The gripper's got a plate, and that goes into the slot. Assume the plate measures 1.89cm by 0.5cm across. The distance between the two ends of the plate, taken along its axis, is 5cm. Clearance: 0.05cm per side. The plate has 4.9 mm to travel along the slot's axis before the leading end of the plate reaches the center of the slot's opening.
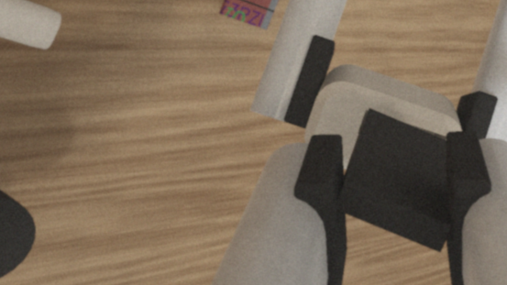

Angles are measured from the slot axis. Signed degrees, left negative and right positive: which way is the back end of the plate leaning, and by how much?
-2°

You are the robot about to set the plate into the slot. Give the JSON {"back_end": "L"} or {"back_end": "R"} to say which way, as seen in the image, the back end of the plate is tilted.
{"back_end": "L"}

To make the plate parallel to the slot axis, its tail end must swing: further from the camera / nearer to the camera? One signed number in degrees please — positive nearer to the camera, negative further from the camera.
-1

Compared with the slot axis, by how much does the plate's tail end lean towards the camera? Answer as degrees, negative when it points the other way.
1

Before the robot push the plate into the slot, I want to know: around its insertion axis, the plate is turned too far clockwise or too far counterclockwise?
Too far clockwise

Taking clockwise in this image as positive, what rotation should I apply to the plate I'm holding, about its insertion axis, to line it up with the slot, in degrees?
-4°

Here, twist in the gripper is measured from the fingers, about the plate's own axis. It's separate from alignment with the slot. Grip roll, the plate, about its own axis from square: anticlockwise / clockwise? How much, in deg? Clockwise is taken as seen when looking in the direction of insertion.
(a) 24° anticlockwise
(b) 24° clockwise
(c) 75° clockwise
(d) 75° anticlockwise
b

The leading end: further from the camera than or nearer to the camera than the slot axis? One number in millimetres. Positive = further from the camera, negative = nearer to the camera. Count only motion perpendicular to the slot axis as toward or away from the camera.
-2

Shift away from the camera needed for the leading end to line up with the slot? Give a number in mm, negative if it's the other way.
2
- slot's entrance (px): x=402, y=135
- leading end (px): x=403, y=133
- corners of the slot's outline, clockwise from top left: x=365, y=109, x=446, y=136, x=437, y=160, x=357, y=133
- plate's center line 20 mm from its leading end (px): x=400, y=160
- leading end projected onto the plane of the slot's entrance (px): x=403, y=127
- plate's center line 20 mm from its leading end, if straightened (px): x=404, y=162
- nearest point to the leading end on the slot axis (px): x=402, y=141
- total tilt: 3°
